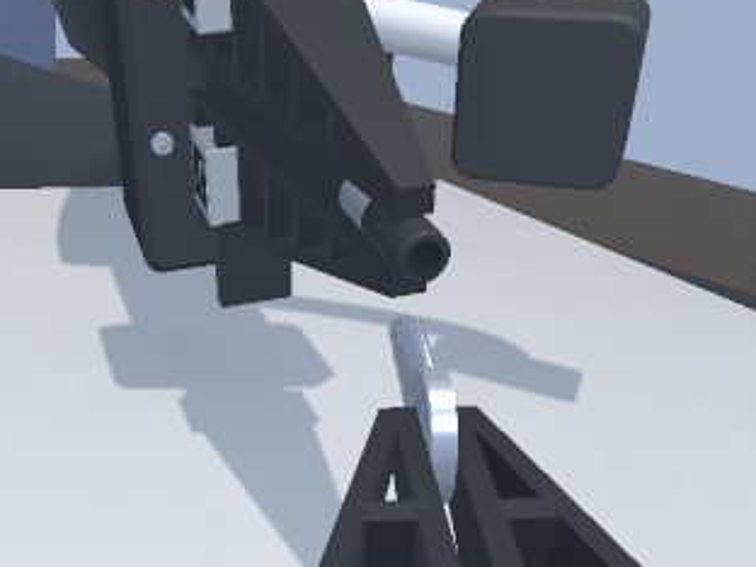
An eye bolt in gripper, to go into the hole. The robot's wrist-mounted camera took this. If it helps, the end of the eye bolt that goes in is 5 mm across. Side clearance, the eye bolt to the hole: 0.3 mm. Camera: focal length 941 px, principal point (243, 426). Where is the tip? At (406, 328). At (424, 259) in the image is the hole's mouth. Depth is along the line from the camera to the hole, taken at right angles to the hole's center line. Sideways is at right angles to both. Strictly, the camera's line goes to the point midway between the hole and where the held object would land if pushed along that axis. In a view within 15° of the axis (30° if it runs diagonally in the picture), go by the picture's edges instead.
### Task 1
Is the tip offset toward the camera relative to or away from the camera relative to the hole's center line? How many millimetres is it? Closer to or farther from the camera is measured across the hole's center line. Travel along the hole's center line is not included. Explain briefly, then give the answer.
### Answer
Tip at (406, 328), hole at (424, 259)
Gap along the axis ≈ 2.5 mm
Pushed straight in, it lands at (399, 319)
Its miss has a component of 30.2 px away from the camera
Scale that way ≈ 5.71 px/mm
Offset = 30.2 / 5.71 = 5.3 mm
=> 5.3 mm away
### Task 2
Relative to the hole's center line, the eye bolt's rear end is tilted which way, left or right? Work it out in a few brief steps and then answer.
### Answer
Tip at (406, 328)
30 mm back along its center line: (439, 468)
If it were straight, that would be at (506, 459)
The difference has a component of 56.4 px left
At about 8.83 px/mm, that's 56.4 / 8.83 = 6.4 mm
Its rear end leans asin(6.4 / 30) = 12° that way, so its tip points right
=> Left
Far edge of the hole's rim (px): (434, 272)
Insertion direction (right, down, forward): [-0.25, -0.58, 0.77]
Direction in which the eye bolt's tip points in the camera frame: [0.01, -0.61, 0.79]
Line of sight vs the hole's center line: 37°
